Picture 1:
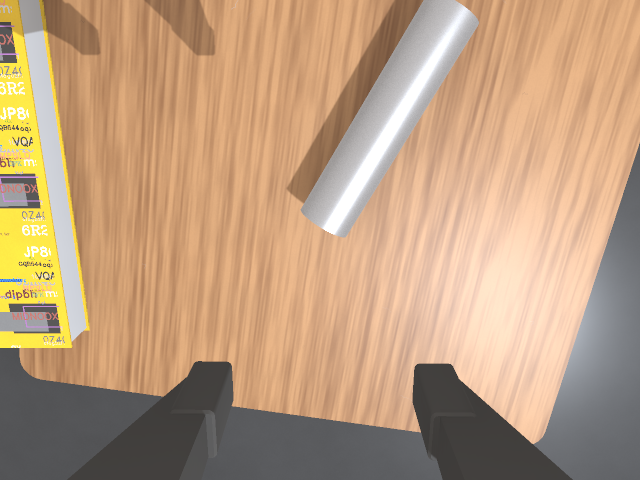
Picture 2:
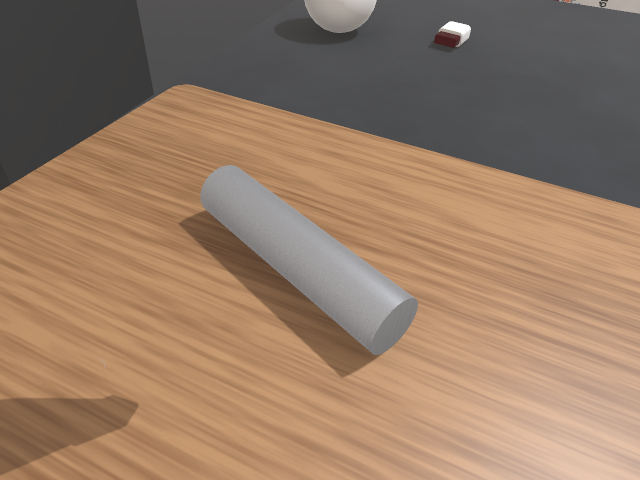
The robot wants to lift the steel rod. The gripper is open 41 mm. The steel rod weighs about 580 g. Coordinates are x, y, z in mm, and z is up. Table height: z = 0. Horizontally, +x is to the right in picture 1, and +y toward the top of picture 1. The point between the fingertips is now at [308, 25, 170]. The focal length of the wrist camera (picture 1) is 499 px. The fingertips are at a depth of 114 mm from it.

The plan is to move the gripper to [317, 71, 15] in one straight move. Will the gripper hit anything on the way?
Yes

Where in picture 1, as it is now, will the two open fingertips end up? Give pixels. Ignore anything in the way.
[300, 132] and [382, 132]

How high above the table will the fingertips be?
15 mm
